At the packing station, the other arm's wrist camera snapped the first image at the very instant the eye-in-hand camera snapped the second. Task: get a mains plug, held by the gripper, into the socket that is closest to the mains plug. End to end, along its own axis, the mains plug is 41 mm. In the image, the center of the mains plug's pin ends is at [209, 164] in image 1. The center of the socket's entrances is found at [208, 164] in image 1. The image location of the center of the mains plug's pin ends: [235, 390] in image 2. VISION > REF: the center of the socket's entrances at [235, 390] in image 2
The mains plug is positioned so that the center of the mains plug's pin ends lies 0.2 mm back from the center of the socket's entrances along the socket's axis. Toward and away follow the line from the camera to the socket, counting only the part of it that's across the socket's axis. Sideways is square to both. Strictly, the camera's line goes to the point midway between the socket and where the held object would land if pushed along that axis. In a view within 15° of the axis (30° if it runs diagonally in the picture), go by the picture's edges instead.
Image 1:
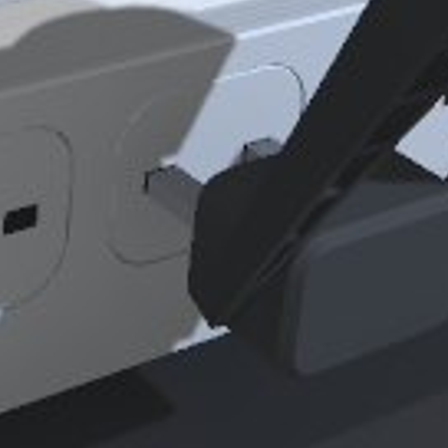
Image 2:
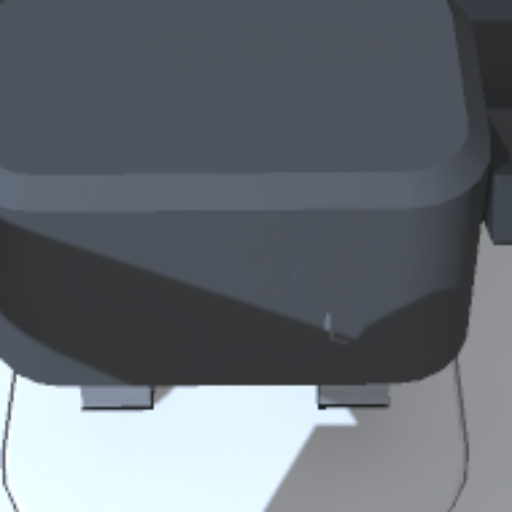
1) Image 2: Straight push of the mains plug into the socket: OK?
Yes. It's lined up and straight, so push it straight in.
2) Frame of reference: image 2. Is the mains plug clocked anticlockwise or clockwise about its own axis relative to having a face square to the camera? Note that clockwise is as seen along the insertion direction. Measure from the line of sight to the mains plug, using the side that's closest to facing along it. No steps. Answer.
clockwise
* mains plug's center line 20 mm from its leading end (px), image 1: [290, 221]
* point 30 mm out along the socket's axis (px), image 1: [334, 254]
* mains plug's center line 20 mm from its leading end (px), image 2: [230, 249]
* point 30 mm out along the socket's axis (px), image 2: [227, 166]
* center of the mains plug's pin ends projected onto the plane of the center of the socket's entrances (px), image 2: [235, 391]
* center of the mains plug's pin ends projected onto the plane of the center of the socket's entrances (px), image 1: [209, 163]
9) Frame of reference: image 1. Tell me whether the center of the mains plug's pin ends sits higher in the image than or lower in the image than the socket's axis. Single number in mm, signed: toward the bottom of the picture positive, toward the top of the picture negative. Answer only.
0
